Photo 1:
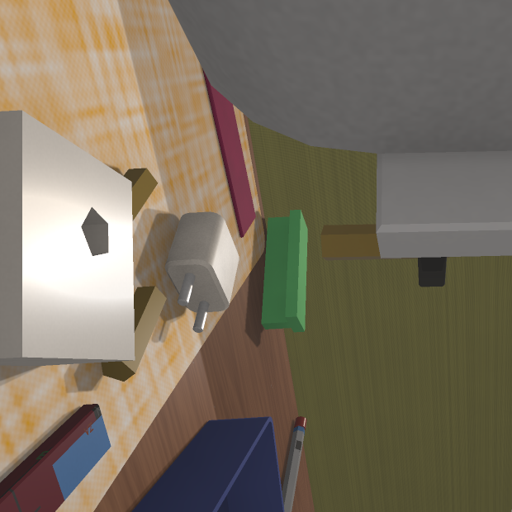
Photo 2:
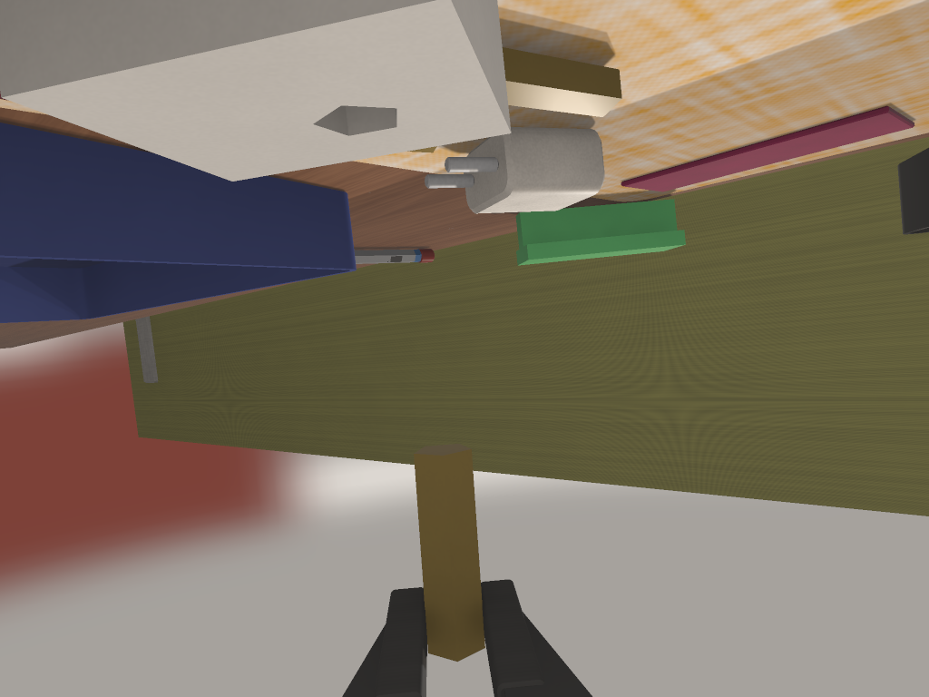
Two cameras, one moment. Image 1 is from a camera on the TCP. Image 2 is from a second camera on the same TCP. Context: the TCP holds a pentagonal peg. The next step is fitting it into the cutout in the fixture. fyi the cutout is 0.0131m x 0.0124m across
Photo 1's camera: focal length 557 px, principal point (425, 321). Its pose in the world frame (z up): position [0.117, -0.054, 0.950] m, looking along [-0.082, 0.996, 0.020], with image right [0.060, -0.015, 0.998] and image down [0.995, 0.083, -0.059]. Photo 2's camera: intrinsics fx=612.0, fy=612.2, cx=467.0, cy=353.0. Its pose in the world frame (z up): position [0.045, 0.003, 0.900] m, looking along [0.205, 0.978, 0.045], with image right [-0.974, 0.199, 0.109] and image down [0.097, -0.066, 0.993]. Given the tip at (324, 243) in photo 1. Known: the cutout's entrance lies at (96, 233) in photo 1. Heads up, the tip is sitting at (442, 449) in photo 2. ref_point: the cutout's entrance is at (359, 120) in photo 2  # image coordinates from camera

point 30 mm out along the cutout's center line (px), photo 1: (211, 227)
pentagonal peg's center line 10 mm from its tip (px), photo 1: (356, 243)
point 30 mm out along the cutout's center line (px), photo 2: (382, 321)
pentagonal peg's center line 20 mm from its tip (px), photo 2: (449, 550)
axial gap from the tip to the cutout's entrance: 0.0555 m
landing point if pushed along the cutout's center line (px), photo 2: (410, 162)
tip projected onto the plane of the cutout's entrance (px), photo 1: (145, 253)
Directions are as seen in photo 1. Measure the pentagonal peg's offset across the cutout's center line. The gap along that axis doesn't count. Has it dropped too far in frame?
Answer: Yes
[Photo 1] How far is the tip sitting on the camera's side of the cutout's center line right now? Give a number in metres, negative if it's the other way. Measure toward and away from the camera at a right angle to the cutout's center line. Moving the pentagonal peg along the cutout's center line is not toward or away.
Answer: -0.0254
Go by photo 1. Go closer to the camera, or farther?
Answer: Closer.
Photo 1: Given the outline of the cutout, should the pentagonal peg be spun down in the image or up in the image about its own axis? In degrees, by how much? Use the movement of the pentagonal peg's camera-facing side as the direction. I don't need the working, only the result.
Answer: 14.7 degrees down
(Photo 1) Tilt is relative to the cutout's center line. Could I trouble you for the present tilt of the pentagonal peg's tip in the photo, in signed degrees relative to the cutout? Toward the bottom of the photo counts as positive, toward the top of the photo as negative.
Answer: -2.0°
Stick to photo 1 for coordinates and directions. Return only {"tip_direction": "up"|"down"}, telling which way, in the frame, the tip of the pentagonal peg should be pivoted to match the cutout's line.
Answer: {"tip_direction": "down"}
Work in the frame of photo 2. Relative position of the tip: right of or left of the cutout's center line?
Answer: right
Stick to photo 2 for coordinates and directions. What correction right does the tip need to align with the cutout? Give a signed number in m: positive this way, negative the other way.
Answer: -0.0076
